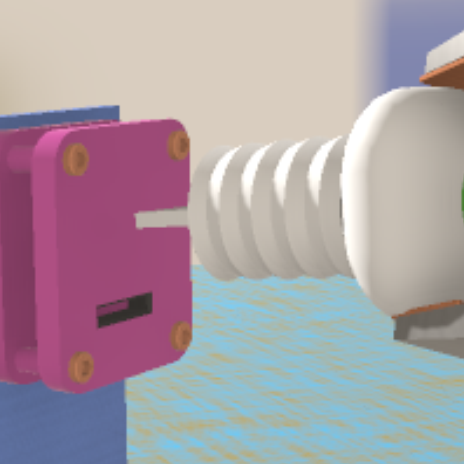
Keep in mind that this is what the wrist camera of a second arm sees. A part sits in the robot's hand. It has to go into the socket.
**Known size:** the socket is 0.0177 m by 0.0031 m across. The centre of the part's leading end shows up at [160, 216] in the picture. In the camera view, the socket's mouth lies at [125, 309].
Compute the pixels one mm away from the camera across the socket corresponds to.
2.9
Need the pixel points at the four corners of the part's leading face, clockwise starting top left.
[135, 213], [184, 206], [185, 220], [136, 227]
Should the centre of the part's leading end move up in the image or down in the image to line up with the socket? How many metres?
down, 0.0183 m
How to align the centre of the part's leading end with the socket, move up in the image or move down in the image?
down
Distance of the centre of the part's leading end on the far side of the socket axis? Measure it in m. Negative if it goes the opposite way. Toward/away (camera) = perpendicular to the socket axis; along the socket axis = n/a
-0.0122
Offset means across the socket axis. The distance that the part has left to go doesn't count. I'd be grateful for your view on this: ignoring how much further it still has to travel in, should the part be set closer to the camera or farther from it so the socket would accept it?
farther
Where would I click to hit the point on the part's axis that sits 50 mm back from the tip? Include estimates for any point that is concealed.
[432, 201]
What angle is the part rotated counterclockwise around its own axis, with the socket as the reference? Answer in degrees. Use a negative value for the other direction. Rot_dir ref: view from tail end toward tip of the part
-2
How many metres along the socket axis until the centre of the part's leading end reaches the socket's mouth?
0.0144 m
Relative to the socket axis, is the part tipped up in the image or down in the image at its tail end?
up
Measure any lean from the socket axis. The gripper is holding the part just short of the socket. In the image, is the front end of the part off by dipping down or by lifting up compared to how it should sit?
down
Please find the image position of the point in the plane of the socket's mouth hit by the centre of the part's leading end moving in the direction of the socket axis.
[96, 214]
